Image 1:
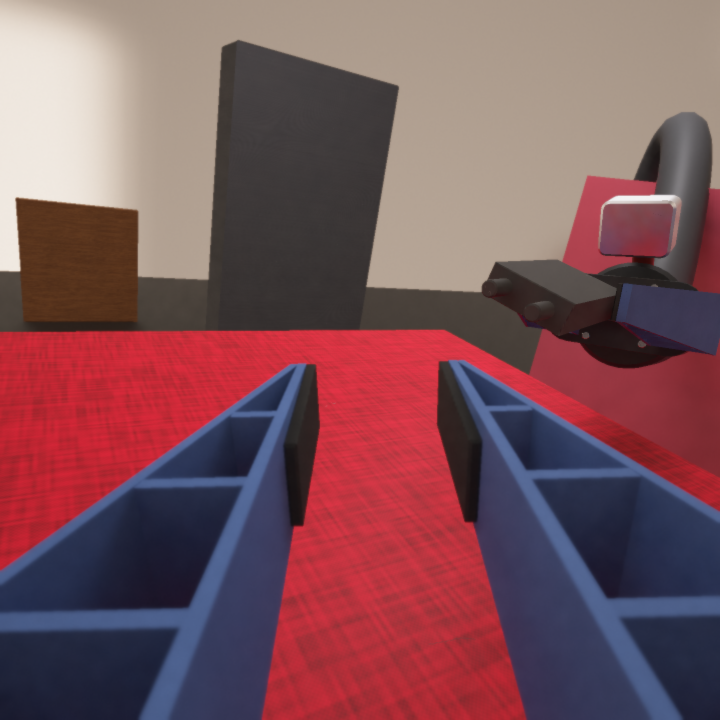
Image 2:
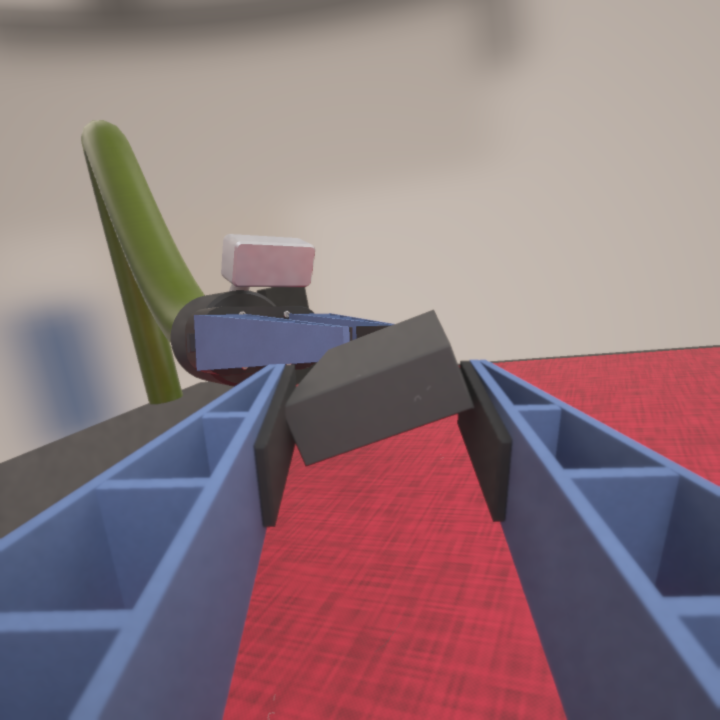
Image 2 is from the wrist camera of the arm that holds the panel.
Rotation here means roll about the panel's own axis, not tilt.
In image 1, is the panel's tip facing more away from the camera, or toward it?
Toward
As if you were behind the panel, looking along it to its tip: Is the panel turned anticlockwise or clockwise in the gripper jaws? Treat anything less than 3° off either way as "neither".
Anticlockwise
